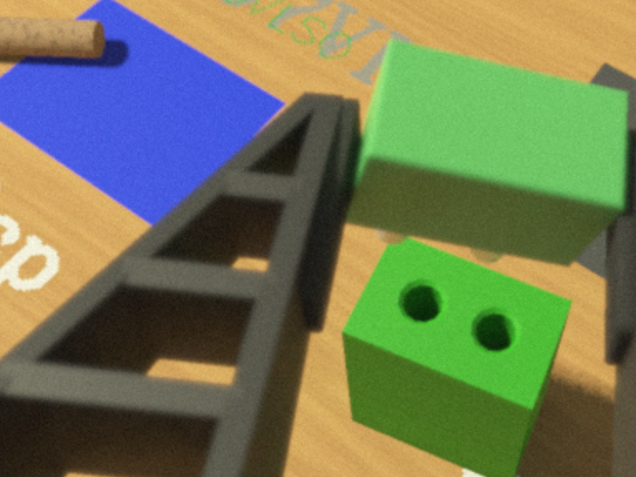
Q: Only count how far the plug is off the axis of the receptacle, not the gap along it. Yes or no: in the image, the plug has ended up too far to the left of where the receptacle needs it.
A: Yes
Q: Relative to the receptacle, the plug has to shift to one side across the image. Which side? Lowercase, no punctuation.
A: right
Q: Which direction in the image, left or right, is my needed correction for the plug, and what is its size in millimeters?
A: Right, 3.4 mm
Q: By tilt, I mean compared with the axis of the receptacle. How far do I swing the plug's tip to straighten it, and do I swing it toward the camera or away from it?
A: 8°, toward the camera
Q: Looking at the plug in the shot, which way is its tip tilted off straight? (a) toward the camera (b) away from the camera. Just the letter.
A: b
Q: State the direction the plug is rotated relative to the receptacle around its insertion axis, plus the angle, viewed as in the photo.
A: counterclockwise, 16°
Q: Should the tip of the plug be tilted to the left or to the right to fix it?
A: The tip should be tilted to the right.
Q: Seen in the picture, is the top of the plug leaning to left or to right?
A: right
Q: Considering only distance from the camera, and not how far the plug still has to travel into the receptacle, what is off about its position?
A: It is too close to the camera
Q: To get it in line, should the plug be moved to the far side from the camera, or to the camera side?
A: To the far side from the camera, 4.7 mm.
